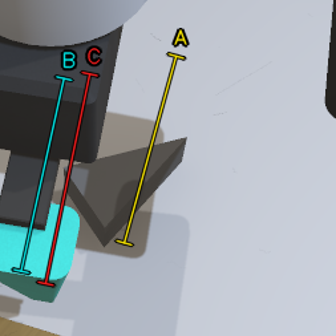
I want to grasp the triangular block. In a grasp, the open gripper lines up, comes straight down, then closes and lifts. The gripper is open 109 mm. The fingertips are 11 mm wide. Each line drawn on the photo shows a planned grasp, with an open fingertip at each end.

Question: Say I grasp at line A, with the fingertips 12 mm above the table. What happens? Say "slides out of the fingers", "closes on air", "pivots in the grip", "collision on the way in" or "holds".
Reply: holds
